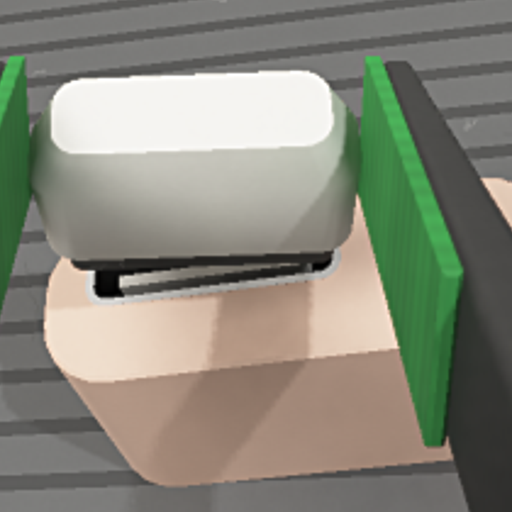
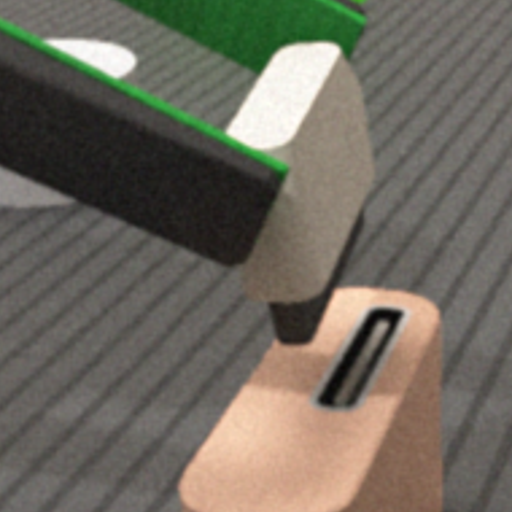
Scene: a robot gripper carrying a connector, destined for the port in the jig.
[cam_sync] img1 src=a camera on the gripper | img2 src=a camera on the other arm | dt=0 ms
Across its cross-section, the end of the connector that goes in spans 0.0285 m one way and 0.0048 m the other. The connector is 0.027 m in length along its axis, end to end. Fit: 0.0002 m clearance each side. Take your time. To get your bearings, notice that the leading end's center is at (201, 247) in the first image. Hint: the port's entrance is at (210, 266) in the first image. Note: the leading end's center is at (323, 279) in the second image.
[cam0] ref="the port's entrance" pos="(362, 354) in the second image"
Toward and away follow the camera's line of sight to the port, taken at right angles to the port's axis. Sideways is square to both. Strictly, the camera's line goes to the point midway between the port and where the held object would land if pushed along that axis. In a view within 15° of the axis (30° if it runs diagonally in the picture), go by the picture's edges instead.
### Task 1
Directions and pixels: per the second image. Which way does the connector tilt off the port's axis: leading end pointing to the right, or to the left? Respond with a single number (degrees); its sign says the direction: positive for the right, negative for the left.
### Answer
7

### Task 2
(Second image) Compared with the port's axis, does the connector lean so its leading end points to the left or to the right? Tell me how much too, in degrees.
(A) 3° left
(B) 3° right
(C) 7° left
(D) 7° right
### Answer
D

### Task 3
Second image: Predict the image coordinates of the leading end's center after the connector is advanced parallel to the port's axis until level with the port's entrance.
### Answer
(328, 356)

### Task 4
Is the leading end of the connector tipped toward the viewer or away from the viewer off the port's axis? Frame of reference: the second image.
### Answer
Away

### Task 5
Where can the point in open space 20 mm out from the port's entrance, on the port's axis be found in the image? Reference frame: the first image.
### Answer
(168, 171)

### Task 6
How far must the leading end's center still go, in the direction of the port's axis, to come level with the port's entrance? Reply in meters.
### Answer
0.0113 m

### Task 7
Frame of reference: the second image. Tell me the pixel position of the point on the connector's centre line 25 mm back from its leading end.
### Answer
(286, 104)

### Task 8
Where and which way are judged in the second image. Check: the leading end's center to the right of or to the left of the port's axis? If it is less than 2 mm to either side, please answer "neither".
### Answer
Left

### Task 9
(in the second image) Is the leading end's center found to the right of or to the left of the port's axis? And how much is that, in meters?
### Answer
Left, 0.0046 m

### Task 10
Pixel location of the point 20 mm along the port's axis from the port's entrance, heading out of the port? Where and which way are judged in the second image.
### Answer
(357, 214)

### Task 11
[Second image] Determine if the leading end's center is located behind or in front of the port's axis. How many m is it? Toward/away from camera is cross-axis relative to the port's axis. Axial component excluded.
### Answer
In front, 0.0001 m

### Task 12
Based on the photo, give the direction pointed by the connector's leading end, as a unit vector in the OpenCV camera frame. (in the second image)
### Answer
[0.13, 0.76, 0.63]

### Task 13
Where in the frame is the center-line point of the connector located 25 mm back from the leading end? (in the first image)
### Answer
(191, 121)

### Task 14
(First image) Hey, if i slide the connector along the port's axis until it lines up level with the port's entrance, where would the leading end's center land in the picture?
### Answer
(223, 297)
